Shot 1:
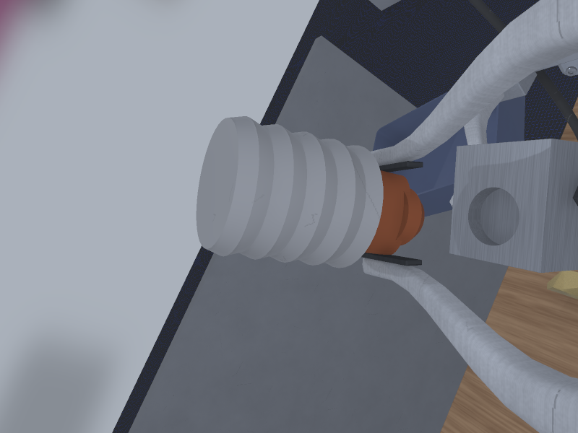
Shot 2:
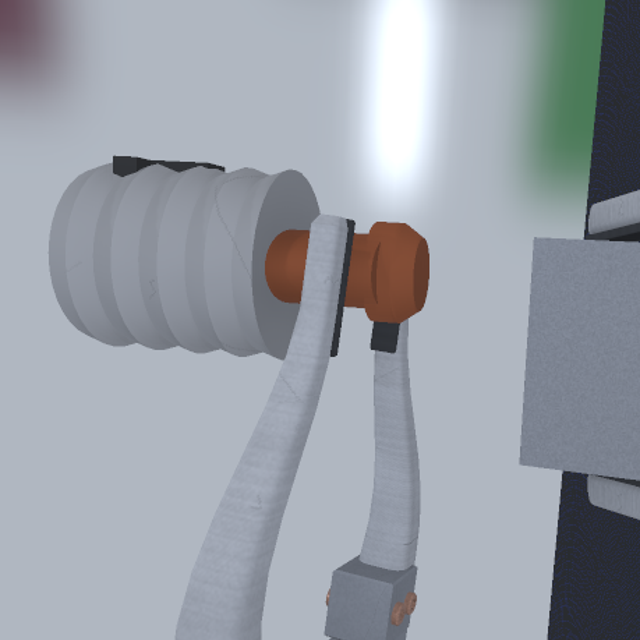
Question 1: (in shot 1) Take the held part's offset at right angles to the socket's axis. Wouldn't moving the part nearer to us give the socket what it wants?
Yes

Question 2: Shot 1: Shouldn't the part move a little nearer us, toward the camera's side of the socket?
Yes

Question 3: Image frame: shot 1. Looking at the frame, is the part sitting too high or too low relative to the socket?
Too low

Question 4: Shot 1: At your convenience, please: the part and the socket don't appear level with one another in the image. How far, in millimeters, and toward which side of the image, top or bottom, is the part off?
Toward the bottom, 1 mm

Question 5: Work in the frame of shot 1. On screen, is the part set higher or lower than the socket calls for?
lower

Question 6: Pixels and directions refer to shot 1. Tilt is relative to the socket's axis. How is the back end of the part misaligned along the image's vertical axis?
Tilted up
